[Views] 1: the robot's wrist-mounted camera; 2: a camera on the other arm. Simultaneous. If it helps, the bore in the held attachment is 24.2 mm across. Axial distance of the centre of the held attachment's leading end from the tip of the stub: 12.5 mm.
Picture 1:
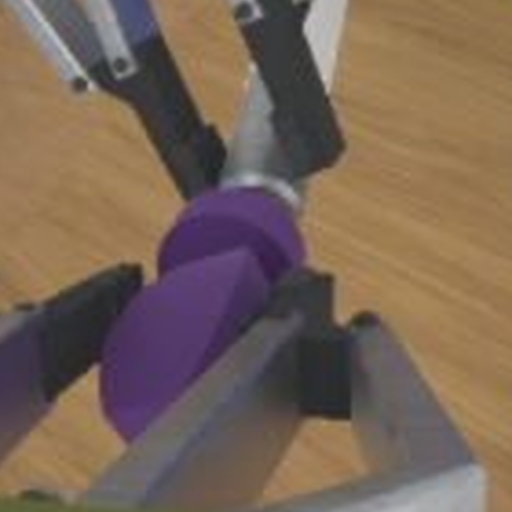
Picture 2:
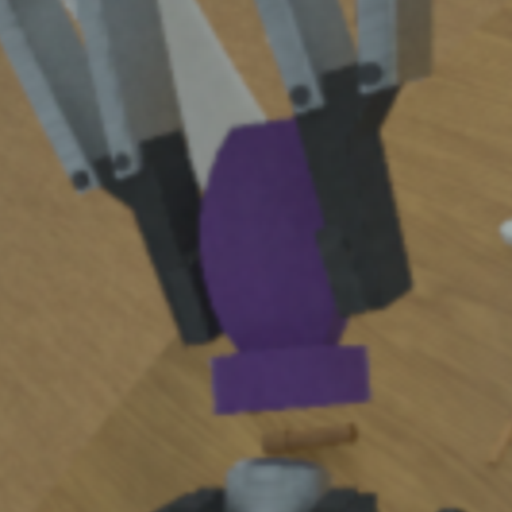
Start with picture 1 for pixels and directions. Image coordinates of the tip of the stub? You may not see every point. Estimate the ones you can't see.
[257, 212]
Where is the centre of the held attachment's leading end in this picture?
[238, 249]
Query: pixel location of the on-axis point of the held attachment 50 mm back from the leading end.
[177, 384]
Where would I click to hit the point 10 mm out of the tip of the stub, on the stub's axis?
[251, 241]
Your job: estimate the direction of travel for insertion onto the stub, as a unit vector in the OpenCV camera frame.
[0.01, -0.75, 0.66]
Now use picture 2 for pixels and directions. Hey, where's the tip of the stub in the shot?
[280, 465]
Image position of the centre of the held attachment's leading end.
[292, 407]
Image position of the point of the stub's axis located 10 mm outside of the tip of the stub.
[282, 420]
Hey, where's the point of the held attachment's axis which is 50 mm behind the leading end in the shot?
[280, 182]
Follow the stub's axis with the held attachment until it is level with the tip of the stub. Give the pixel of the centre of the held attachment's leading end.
[290, 464]
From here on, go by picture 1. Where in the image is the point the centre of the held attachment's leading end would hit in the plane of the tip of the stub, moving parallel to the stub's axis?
[246, 212]
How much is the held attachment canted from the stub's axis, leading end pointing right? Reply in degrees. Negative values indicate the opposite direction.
7.2
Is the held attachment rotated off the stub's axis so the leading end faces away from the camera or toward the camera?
Away
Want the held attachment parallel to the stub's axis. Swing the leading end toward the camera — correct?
Yes
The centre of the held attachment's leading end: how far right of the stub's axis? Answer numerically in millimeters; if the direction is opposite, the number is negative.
-2.7
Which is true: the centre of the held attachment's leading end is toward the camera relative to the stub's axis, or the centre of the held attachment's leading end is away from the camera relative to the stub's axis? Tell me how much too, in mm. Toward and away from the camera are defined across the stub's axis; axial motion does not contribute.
Away, 0.9 mm
